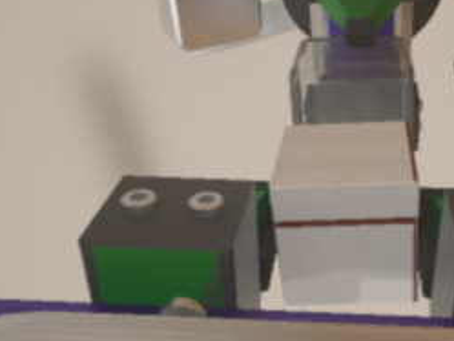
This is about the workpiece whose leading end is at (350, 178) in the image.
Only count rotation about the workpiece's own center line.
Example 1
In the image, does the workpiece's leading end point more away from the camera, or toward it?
away

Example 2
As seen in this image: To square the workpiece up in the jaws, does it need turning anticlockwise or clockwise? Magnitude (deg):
clockwise, 4.8 degrees

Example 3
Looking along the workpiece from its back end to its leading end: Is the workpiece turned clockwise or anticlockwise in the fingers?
anticlockwise
